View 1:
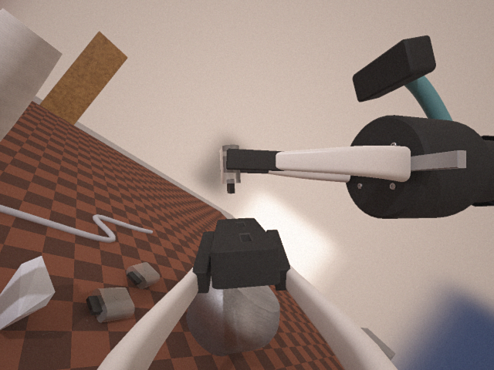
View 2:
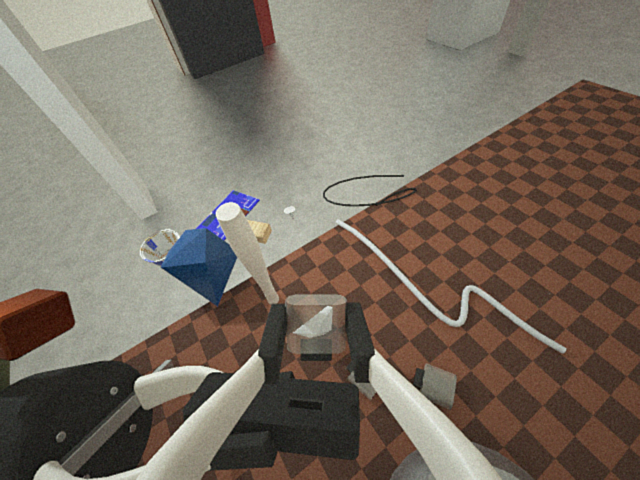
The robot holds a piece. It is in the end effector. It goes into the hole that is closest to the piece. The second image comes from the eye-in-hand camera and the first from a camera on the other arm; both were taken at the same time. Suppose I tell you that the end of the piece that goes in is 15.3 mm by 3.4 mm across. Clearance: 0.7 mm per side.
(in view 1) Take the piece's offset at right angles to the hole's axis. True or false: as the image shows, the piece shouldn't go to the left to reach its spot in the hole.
True

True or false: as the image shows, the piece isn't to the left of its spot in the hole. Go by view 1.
False

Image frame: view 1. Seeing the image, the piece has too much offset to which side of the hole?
The left

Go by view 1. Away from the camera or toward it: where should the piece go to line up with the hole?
Toward it
